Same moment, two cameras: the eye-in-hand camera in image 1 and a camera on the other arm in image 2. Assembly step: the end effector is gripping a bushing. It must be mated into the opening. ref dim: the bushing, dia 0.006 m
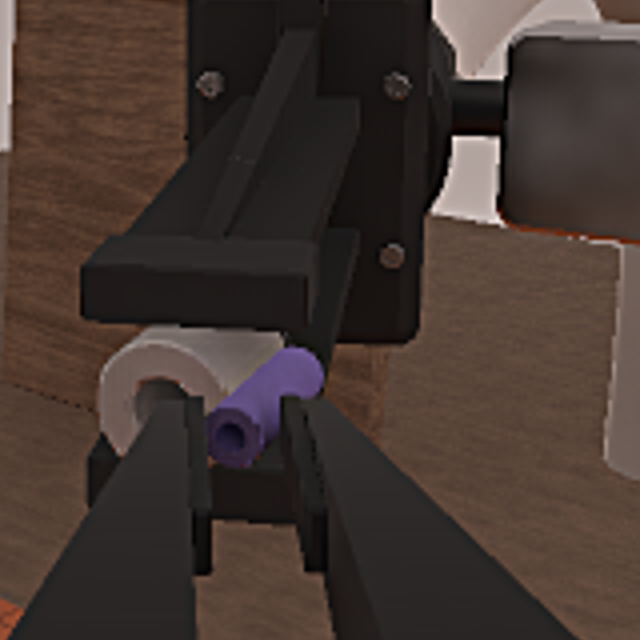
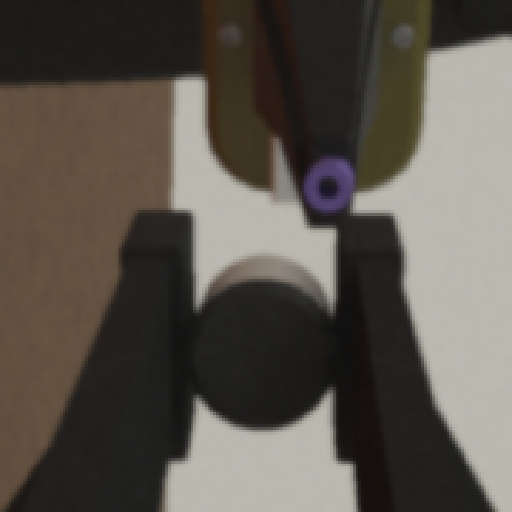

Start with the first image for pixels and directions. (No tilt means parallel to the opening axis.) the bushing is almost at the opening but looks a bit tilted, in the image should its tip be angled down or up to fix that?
its tip should be angled up.
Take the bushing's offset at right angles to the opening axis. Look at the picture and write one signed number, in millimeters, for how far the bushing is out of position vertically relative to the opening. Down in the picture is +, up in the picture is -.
-8.1 mm
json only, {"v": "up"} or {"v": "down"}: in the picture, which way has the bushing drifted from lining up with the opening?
{"v": "up"}
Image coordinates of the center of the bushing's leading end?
x=295, y=374
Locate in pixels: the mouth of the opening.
x=162, y=411
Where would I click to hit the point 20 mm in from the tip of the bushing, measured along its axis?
x=233, y=435
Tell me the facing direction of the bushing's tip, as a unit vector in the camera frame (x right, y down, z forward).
[0.40, -0.19, 0.90]
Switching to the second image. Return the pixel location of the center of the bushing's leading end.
x=328, y=188
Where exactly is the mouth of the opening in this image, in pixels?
x=265, y=320
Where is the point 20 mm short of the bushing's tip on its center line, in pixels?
x=331, y=178
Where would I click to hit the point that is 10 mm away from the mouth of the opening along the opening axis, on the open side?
x=266, y=307
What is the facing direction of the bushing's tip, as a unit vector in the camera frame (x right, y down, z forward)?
[-0.03, 0.13, -0.99]
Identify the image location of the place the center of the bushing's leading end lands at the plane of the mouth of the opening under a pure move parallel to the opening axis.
x=329, y=190
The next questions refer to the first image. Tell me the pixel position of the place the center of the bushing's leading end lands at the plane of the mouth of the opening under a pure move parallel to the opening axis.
x=304, y=364
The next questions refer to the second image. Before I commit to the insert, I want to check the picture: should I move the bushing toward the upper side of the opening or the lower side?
Move it toward the lower side in the picture.
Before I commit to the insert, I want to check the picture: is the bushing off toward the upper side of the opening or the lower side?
It's off toward the upper side in the picture.
